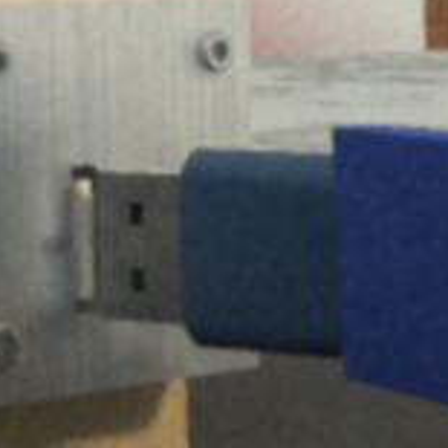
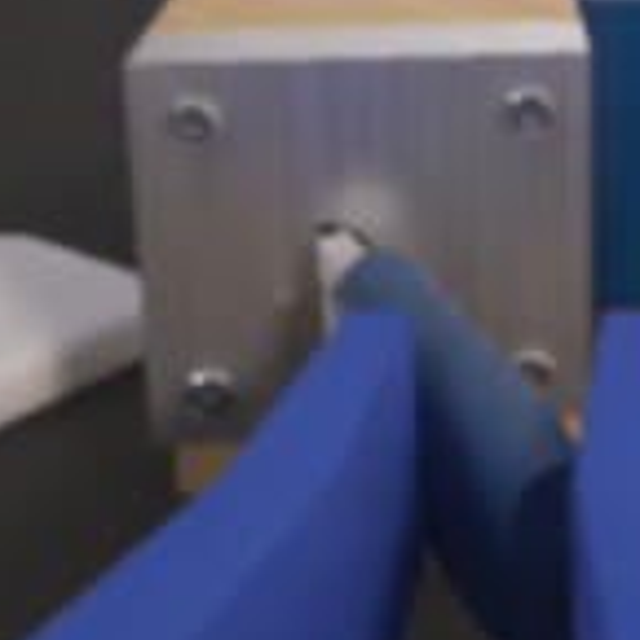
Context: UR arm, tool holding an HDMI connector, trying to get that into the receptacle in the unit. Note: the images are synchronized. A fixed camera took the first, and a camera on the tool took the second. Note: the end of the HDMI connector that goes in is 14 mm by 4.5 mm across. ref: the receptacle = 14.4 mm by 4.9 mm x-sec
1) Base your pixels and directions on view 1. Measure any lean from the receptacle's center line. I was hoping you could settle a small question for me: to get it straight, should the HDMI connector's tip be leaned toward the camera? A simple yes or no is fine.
No

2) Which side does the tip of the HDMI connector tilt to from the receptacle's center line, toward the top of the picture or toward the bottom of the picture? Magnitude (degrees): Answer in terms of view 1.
3 degrees down

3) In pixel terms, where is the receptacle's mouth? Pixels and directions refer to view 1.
(92, 240)

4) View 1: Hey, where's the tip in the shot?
(106, 241)

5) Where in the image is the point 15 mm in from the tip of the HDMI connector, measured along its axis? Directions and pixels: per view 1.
(254, 250)

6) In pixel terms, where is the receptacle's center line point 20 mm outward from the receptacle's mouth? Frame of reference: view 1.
(244, 258)

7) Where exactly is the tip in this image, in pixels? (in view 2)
(346, 303)

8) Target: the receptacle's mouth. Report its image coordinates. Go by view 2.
(346, 295)

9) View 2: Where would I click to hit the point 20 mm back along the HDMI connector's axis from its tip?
(424, 401)

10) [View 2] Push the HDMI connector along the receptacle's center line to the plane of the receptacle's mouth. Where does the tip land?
(347, 294)

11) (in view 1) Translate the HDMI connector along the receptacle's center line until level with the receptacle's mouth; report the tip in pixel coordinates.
(93, 239)
